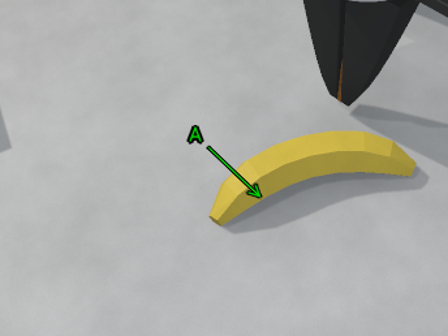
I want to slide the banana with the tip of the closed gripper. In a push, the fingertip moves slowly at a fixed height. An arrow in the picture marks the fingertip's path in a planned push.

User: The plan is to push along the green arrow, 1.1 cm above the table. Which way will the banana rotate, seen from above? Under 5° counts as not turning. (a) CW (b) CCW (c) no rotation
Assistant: b
